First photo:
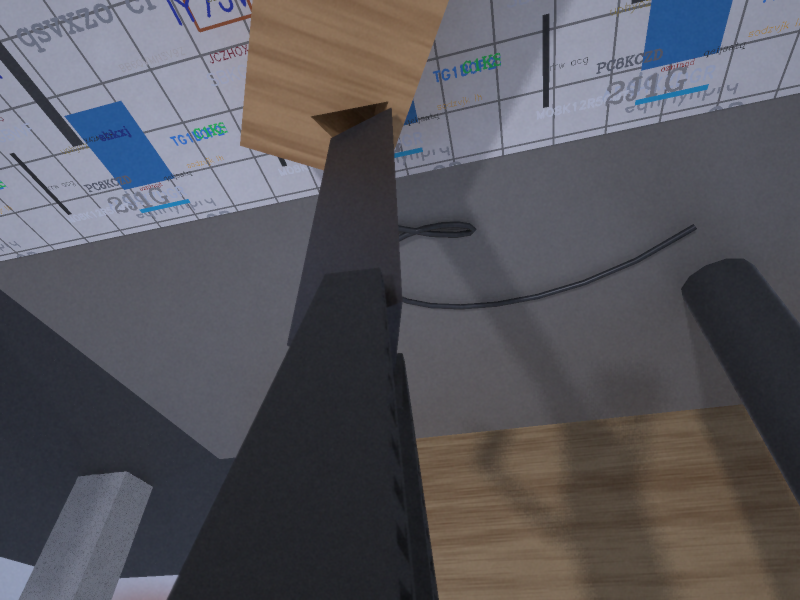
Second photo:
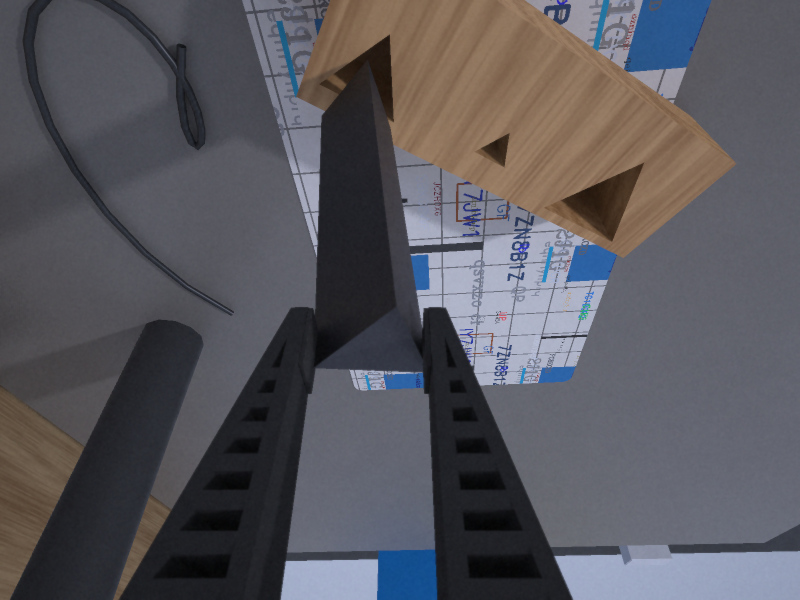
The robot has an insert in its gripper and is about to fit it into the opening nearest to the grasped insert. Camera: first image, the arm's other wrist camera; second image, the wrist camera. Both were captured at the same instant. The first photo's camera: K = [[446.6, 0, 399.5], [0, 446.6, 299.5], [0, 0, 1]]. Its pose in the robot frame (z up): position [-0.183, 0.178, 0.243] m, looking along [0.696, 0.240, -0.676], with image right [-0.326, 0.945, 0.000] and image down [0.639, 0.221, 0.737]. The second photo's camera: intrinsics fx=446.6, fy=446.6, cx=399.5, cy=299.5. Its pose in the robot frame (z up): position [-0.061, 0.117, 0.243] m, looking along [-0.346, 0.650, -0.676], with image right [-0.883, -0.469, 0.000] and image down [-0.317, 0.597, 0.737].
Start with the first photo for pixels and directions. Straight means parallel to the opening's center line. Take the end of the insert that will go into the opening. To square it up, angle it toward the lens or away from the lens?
Toward the lens
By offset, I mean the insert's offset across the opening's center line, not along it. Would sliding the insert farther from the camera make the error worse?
Yes
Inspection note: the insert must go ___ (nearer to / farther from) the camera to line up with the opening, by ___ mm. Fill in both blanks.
Nearer to, 1.0 mm
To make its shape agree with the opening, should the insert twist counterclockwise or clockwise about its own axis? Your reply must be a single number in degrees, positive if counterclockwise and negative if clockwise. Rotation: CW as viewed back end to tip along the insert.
-15
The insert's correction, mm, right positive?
-7.1 mm
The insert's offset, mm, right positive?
7.1 mm
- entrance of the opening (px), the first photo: [355, 130]
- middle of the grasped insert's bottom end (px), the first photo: [370, 140]
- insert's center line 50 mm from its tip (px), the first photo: [367, 195]
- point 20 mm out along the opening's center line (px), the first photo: [351, 153]
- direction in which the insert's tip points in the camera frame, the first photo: [-0.03, -0.66, 0.75]
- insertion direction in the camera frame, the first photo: [0.00, -0.74, 0.68]
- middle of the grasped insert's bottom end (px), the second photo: [360, 102]
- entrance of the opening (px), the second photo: [367, 82]
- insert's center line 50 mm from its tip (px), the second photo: [365, 171]
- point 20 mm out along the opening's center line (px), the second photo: [365, 103]
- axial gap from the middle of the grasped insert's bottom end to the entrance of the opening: 4.7 mm
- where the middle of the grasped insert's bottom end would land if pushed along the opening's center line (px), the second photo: [360, 97]
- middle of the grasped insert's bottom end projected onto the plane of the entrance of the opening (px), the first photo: [370, 135]
